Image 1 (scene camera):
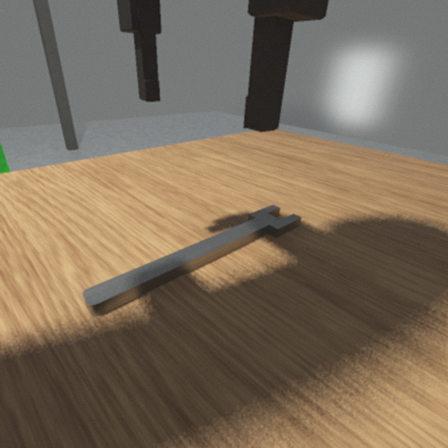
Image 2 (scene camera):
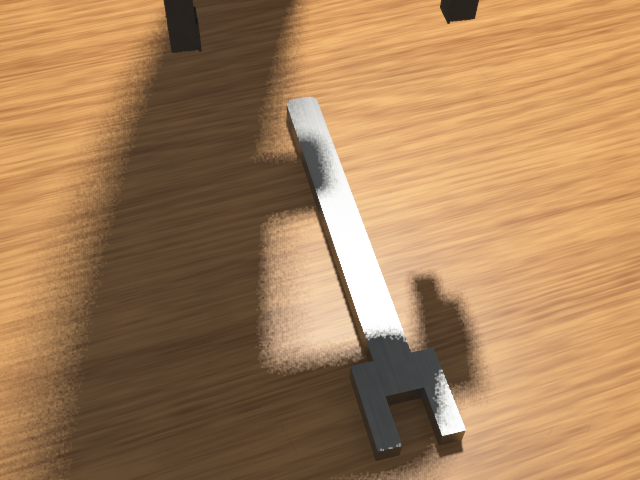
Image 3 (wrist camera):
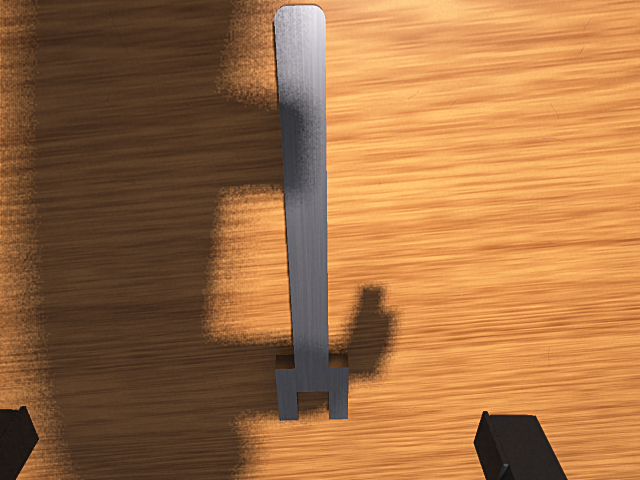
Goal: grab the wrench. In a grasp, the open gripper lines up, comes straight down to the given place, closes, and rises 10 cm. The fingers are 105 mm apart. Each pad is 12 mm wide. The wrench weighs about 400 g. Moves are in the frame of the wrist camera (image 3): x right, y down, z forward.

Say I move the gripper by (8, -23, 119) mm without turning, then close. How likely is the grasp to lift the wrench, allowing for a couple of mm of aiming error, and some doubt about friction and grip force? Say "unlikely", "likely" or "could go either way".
could go either way

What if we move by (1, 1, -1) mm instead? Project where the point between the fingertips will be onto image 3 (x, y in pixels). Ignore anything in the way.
(263, 428)

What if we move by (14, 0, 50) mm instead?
(319, 367)
